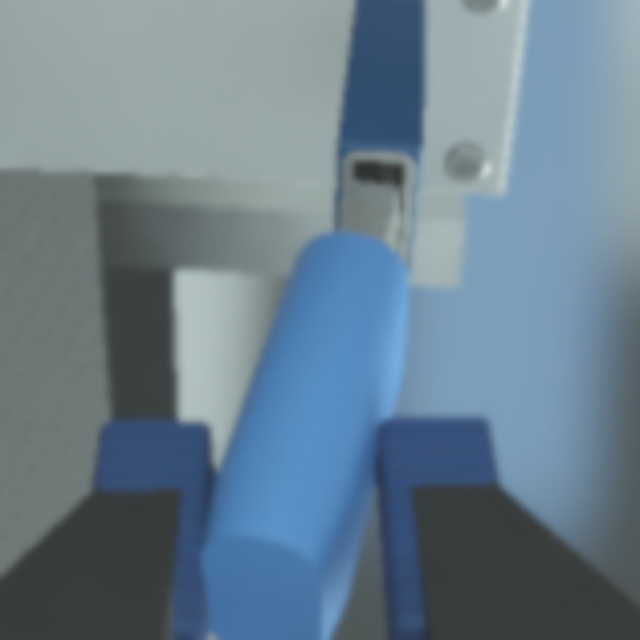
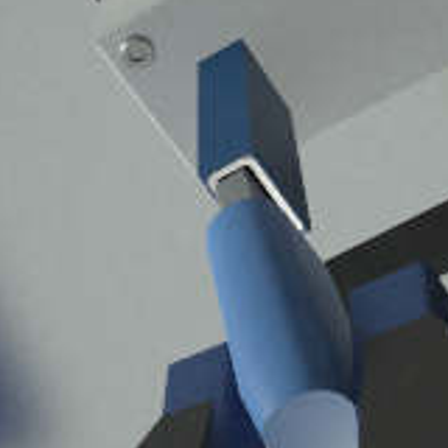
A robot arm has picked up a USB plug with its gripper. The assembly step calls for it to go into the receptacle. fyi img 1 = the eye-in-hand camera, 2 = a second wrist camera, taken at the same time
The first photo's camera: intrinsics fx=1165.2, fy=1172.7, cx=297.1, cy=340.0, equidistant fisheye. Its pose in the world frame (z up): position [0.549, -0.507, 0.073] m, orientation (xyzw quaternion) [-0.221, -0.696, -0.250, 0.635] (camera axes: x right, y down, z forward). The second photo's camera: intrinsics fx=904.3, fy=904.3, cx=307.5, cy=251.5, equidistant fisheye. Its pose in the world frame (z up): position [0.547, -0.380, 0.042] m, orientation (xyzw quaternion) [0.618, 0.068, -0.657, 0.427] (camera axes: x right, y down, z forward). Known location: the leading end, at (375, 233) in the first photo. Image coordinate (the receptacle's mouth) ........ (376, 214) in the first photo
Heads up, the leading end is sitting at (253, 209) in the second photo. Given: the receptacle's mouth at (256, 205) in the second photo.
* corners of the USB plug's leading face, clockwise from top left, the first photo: (353, 179), (401, 185), (395, 284), (351, 278)
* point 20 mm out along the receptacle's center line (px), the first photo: (366, 353)
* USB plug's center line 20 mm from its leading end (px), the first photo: (333, 375)
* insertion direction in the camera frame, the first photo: [0.10, -0.67, 0.74]
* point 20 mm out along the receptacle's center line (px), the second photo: (266, 305)
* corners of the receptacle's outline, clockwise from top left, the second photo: (214, 180), (247, 162), (296, 229), (264, 245)
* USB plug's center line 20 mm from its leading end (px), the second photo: (282, 298)
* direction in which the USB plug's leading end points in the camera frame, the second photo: [-0.21, -0.54, 0.82]
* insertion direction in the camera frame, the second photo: [-0.10, -0.61, 0.79]
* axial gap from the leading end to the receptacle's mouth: 1.9 mm
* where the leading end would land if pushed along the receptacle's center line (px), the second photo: (252, 200)
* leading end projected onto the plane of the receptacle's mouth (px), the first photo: (376, 221)

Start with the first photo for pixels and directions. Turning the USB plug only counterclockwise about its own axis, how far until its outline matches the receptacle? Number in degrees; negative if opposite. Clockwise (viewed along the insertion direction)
-1

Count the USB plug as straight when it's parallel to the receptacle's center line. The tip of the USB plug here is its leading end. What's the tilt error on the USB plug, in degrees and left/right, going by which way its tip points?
8° right

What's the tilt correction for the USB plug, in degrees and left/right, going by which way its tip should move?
8° left

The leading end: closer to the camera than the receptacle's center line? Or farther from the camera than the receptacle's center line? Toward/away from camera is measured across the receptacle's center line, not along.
farther

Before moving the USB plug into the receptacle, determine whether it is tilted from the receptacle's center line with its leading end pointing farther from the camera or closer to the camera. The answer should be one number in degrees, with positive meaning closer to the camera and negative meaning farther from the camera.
+1

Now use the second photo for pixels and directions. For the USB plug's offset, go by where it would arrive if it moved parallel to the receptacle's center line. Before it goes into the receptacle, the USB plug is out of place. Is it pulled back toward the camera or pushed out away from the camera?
Pulled back

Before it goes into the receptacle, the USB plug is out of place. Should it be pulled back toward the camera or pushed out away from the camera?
Pushed out

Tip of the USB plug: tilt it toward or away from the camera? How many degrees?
Toward, 4°

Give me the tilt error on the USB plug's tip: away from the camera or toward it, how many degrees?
Away from the camera, 4°
